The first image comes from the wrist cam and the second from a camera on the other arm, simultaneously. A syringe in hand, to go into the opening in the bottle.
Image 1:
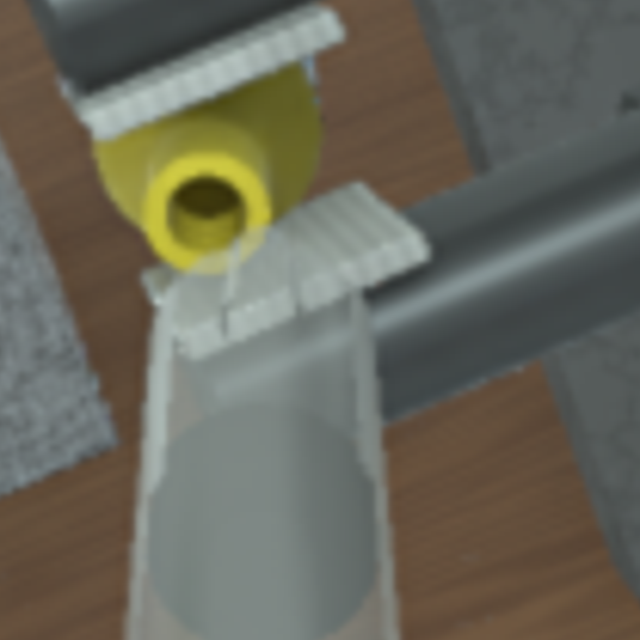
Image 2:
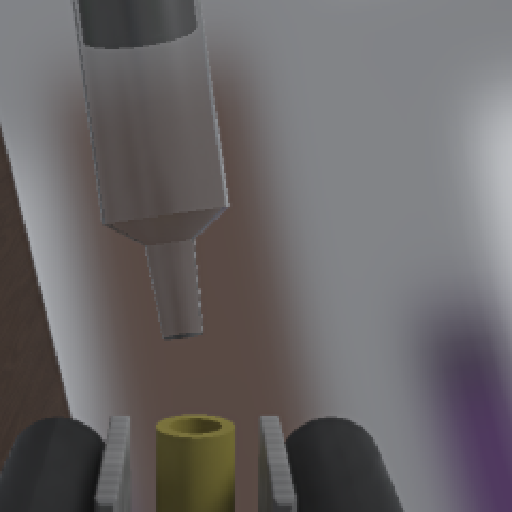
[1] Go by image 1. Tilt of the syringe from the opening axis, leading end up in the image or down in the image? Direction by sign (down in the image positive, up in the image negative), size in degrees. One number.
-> -9
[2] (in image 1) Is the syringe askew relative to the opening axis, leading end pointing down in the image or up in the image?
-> up
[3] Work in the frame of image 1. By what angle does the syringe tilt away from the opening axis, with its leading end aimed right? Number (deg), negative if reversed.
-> +1
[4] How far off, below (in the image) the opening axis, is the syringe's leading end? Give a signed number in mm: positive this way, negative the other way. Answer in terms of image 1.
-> 0.0
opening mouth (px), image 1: (206, 214)
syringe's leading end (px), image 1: (262, 255)
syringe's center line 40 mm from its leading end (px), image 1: (262, 558)
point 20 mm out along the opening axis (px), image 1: (205, 291)
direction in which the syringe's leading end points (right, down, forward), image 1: [0.01, -0.42, 0.91]
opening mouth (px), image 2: (195, 425)
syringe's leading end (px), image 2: (182, 336)
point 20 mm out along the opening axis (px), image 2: (196, 253)
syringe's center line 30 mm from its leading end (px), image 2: (145, 68)
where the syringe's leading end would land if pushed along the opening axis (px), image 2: (182, 435)
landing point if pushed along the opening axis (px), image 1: (260, 215)
